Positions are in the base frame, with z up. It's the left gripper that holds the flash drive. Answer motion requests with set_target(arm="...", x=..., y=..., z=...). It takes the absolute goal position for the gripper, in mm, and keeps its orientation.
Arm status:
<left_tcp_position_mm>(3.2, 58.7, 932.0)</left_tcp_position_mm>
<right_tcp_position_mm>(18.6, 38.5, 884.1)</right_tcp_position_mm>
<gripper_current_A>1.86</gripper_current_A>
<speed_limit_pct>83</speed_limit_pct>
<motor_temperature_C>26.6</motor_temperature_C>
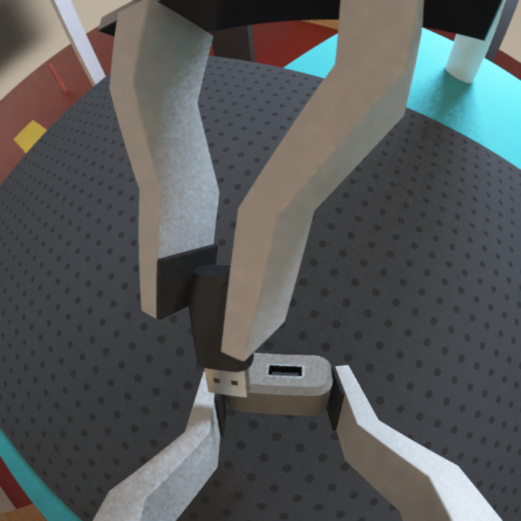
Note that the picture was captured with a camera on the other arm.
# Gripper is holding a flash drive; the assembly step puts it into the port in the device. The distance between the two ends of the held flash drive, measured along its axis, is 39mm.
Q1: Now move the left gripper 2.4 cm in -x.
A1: set_target(arm="left", x=-20.8, y=58.7, z=932.0)
